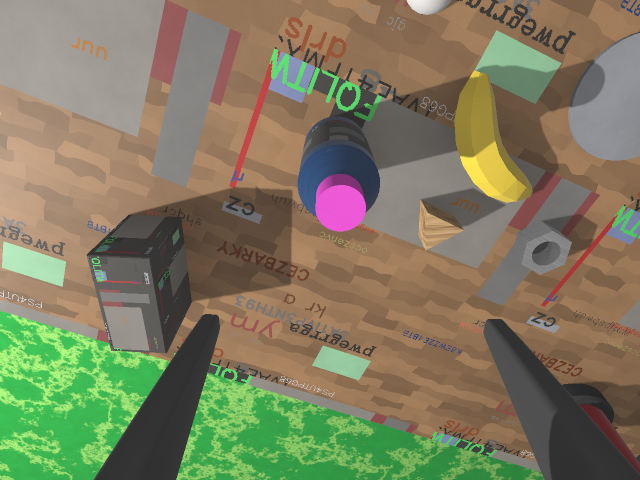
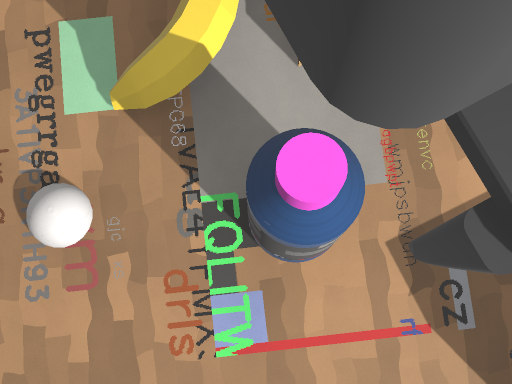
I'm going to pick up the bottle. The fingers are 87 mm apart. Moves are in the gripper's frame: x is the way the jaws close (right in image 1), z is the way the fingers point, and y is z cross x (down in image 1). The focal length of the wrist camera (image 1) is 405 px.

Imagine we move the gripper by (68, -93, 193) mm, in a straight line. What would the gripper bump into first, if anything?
Nothing
